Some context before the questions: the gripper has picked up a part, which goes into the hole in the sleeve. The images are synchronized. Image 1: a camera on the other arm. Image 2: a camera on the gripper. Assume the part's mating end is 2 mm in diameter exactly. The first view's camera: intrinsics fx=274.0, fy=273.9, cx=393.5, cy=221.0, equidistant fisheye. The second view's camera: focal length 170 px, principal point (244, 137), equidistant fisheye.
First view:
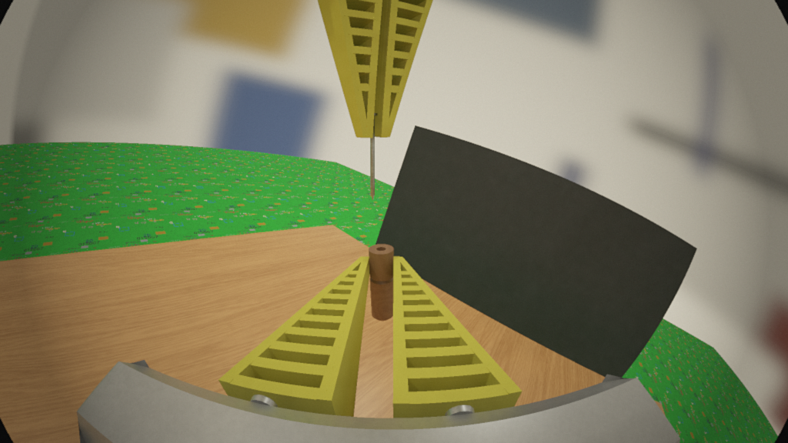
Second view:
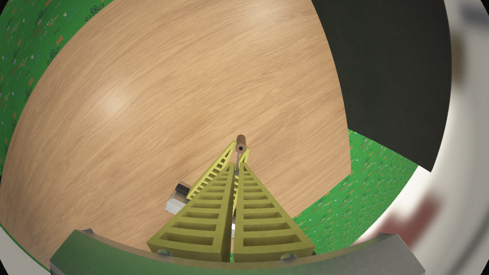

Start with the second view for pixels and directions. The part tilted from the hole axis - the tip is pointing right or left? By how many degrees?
Right, 0.3 degrees

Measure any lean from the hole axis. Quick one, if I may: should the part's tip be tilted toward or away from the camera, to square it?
Away

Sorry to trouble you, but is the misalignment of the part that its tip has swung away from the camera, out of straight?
No

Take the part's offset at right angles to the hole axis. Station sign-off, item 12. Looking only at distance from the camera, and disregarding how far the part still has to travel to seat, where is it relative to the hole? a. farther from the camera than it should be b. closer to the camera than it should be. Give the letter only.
b

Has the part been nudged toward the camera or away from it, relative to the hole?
Toward it
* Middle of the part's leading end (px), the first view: (372, 199)
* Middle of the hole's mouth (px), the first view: (381, 248)
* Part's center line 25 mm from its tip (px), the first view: (372, 143)
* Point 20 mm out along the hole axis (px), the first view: (380, 207)
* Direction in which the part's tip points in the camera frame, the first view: [-0.01, 0.94, 0.35]
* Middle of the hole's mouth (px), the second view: (240, 148)
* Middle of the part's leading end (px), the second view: (238, 152)
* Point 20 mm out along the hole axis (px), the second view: (240, 155)
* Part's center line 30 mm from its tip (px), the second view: (237, 167)
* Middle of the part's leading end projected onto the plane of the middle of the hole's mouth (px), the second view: (238, 145)
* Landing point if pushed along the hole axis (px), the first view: (373, 246)
